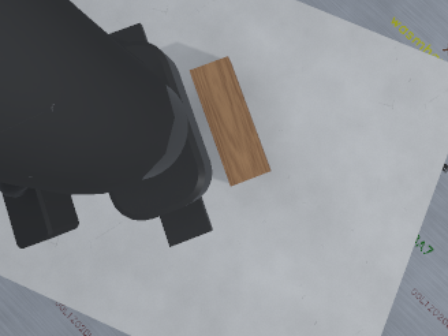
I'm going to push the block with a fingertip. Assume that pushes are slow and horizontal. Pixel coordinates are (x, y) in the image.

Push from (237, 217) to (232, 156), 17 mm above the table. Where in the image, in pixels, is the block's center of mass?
(230, 121)

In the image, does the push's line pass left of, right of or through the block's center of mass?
Through it

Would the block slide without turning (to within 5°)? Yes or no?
Yes
